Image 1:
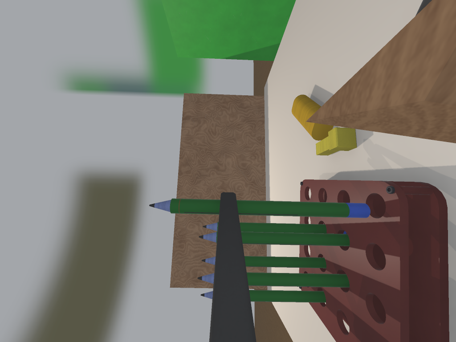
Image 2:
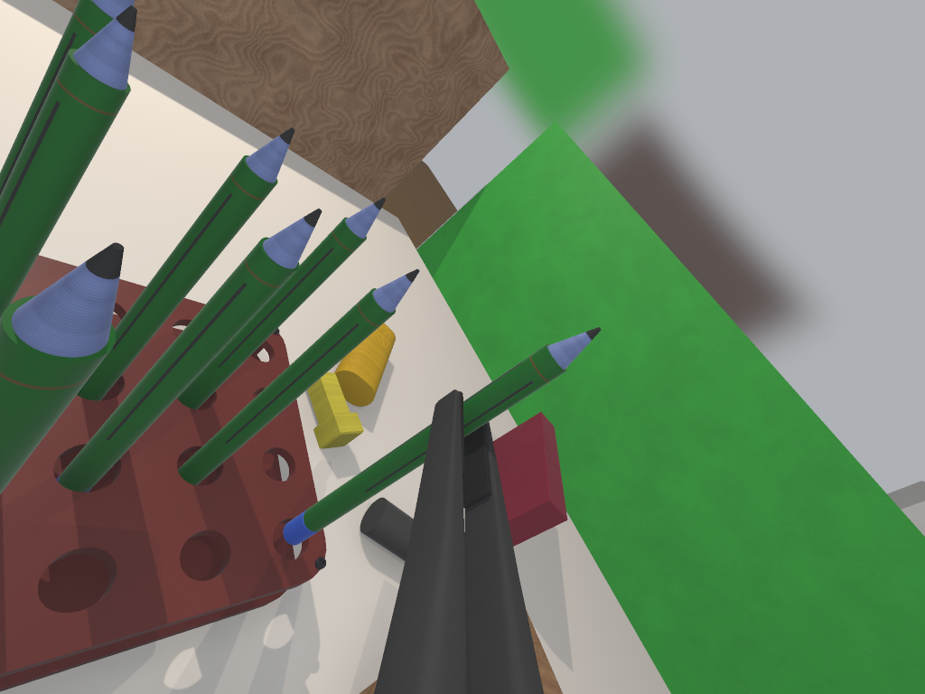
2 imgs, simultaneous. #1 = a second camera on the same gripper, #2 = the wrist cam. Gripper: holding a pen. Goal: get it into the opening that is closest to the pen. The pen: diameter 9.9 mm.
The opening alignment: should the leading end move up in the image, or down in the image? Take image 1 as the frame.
up
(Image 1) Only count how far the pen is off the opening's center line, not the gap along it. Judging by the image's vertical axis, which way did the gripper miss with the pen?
Down
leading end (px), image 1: (365, 210)
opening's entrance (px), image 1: (375, 205)
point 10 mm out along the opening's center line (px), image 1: (360, 205)
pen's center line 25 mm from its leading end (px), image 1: (329, 209)
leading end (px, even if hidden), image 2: (292, 533)
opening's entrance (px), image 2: (291, 538)
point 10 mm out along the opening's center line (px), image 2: (305, 529)
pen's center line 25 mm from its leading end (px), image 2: (330, 508)
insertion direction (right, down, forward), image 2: [-0.75, 0.57, 0.35]
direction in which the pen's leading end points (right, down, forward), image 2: [-0.75, 0.57, 0.35]
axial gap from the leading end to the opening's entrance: 6 mm
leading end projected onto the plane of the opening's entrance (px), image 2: (283, 539)
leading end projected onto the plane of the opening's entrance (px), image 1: (374, 210)
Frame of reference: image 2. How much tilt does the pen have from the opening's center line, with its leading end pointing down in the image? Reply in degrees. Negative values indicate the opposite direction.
0
